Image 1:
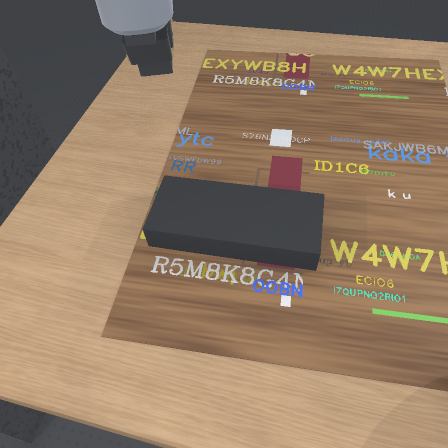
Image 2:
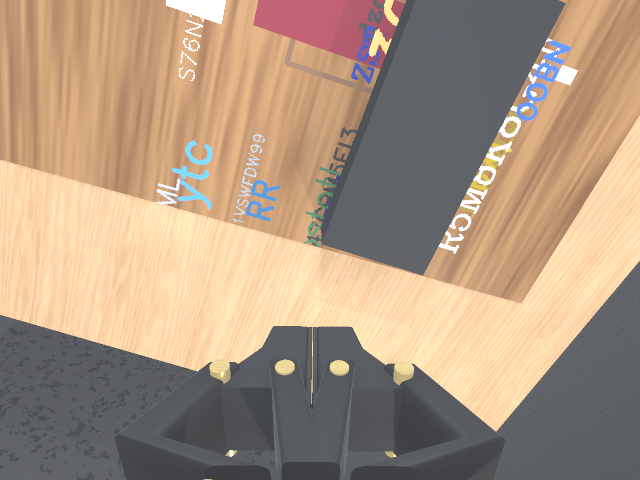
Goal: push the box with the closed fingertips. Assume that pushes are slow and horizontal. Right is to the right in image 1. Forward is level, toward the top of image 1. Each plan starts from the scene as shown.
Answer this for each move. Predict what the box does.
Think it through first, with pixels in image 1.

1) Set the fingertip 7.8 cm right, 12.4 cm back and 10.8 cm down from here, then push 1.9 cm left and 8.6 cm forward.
Center of mass: (235, 220)
Path: (279, 304) to (247, 208)
Looking along the push, its line passes 1.2 cm right of the center of mass.
Pushing on the right turns it counterclockwise.
Answer: It slides, and turns counterclockwise by about 35° (seen from above).

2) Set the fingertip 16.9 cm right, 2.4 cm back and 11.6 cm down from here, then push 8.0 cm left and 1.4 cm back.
Center of mass: (235, 220)
Path: (375, 199) to (282, 214)
Looking along the push, its line passes 0.3 cm right of the center of mass.
That leaves almost no lever to turn it.
Answer: It slides along with almost no turn.
